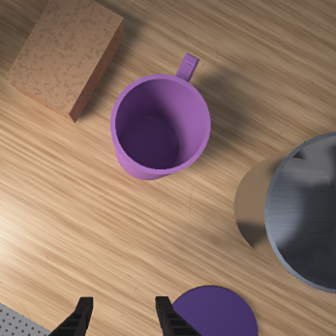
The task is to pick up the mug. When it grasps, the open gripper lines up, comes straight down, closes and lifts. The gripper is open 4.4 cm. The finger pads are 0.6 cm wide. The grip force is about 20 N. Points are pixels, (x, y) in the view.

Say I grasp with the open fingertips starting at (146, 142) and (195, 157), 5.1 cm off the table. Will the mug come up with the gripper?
Yes
